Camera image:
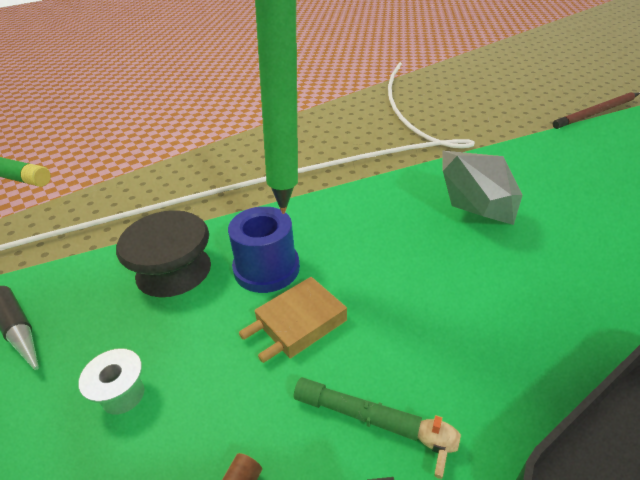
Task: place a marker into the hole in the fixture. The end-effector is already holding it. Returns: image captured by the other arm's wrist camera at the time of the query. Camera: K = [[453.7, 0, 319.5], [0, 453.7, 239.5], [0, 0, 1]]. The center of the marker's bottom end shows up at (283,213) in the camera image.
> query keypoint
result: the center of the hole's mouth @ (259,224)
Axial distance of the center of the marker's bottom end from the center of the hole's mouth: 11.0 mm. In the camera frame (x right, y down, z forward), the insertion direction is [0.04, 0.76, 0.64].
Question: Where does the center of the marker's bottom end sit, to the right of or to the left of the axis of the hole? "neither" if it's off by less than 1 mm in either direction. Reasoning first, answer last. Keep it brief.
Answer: Bottom at (283,213), hole at (259,224)
Gap along the axis ≈ 11.0 mm
Pushed straight in, it lands at (285,229)
Its miss has a component of 24.6 px to the right
Scale that way ≈ 1.89 px/mm
Offset = 24.6 / 1.89 = 13.0 mm
Final answer: Right
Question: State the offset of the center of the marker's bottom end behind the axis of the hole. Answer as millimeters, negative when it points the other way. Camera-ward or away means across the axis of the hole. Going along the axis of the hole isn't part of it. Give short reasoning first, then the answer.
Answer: Bottom at (283,213), hole at (259,224)
Gap along the axis ≈ 11.0 mm
Pushed straight in, it lands at (285,229)
Its miss has a component of 8.3 px toward the viewer
Scale that way ≈ 1.15 px/mm
Offset = 8.3 / 1.15 = 7.2 mm
Final answer: -7.2
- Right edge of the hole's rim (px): (277,222)
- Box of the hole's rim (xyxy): [242, 214, 277, 235]
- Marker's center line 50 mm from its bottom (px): (280,121)
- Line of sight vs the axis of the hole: 53°
